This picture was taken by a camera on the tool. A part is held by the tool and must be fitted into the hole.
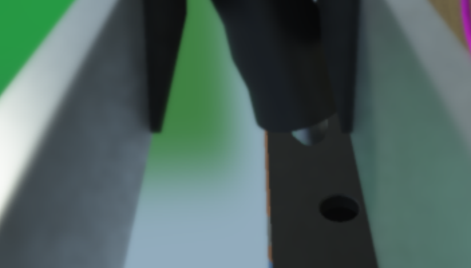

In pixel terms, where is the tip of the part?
[313, 137]
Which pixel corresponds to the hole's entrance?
[339, 207]
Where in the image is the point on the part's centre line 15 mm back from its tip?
[288, 66]
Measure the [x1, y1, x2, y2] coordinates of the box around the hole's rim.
[319, 194, 359, 221]
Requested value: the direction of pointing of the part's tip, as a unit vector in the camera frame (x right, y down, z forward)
[0.33, 0.91, 0.24]
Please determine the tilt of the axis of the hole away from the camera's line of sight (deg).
51
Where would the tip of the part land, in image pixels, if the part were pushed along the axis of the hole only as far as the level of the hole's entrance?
[318, 220]
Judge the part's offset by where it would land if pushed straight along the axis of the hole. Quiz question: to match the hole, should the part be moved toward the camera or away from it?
Away from it
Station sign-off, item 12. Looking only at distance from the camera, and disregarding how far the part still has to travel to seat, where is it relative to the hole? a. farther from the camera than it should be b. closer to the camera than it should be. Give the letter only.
b
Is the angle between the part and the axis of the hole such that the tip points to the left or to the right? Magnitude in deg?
15° right
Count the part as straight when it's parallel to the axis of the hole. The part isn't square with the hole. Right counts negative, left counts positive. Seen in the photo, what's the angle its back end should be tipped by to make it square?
-15°
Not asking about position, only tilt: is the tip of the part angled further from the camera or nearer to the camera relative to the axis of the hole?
nearer
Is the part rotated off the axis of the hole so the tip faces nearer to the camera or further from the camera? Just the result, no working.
nearer
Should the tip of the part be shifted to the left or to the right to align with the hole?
right
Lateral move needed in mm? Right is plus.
4.2 mm
